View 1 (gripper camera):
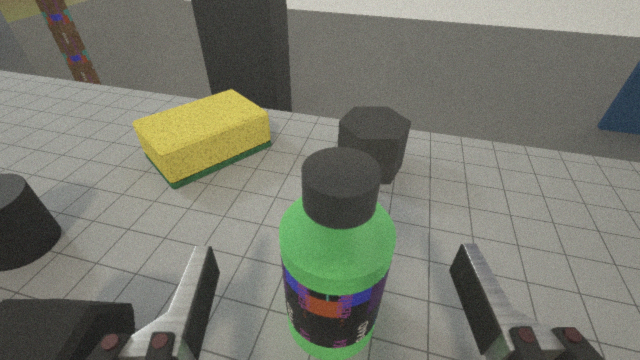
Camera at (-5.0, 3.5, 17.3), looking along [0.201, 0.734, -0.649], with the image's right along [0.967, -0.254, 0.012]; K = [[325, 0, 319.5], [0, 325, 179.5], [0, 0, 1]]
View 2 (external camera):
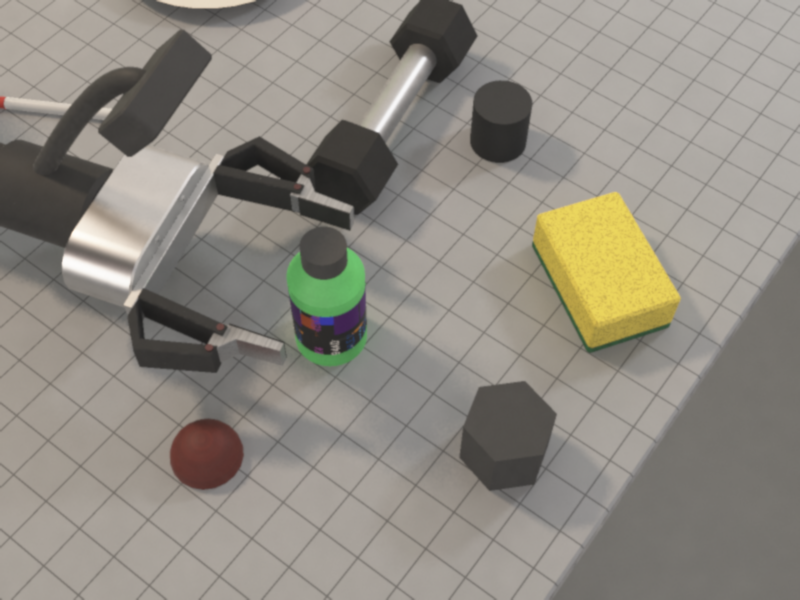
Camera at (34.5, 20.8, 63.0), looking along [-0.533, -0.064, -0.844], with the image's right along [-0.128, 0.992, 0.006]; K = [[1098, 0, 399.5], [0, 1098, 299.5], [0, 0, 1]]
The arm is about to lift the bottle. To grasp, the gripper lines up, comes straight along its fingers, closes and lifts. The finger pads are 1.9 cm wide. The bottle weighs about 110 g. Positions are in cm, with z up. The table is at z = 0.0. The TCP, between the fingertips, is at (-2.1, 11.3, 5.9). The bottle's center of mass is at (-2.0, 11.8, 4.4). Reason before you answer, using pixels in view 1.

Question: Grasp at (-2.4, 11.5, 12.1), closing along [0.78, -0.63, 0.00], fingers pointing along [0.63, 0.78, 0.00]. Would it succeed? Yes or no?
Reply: Open fingertips: (200, 96) and (518, 173)
Their height above the table: 12.1 cm
Way in: clear.
Between the pads: nothing. They close 1.0 cm to the side of it.
Answer: No
